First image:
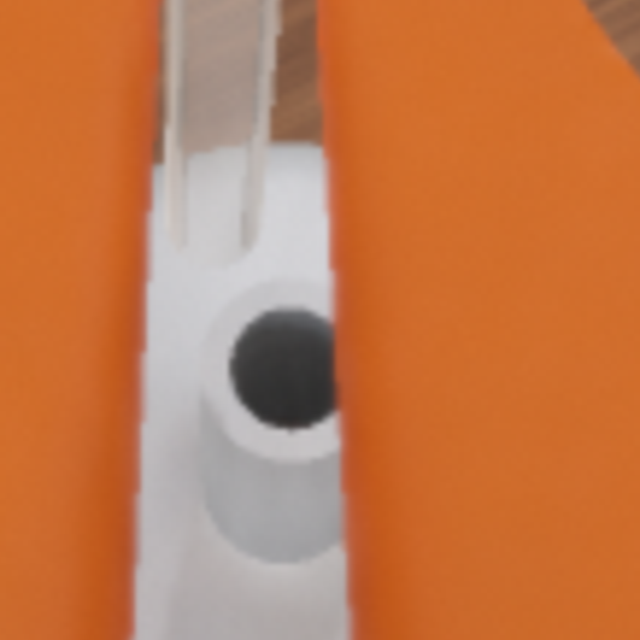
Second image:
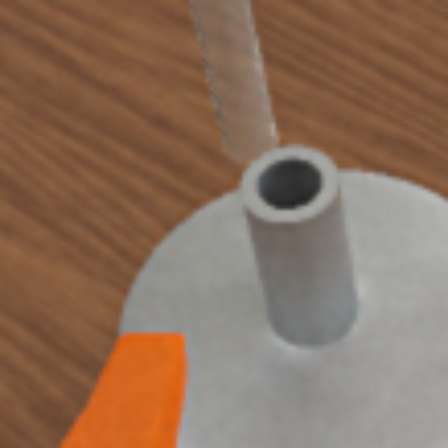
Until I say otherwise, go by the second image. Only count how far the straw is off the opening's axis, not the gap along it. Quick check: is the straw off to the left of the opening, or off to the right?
It's off to the left.
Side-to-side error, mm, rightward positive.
-4.2 mm
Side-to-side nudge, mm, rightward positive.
4.2 mm
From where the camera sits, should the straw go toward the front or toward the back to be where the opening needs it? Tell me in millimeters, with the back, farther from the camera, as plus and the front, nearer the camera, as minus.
+7.1 mm
